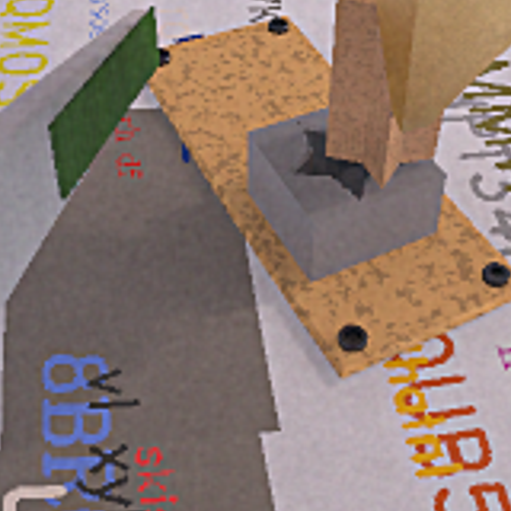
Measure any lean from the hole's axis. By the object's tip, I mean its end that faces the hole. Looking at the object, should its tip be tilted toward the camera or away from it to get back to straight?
toward
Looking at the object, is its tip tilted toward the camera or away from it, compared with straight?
away
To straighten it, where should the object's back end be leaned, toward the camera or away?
It should be leaned away from the camera.
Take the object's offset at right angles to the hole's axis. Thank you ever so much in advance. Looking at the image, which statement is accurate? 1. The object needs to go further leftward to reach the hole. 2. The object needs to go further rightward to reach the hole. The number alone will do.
1
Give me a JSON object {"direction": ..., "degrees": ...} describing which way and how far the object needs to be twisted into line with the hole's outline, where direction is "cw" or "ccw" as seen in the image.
{"direction": "ccw", "degrees": 11}
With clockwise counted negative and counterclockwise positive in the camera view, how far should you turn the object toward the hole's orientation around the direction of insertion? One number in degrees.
+11°
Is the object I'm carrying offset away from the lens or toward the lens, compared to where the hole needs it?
It's offset away from the lens.
